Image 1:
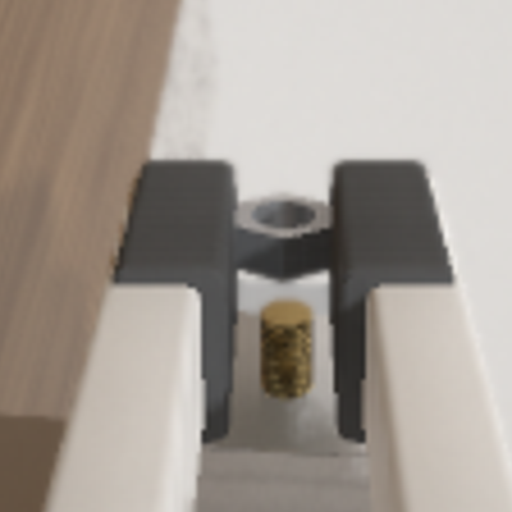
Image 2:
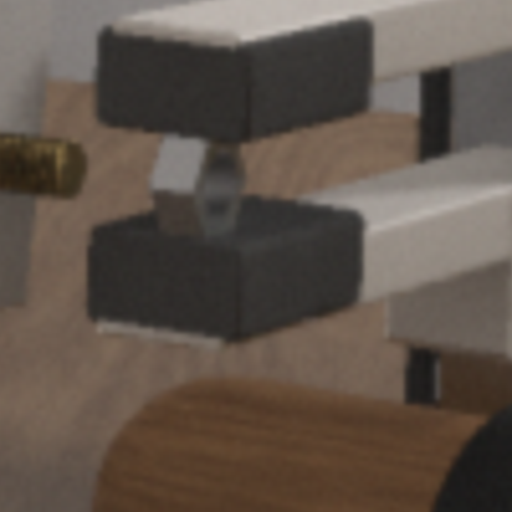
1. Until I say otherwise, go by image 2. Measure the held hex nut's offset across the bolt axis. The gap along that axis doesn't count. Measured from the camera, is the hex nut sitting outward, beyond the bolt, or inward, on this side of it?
Outward
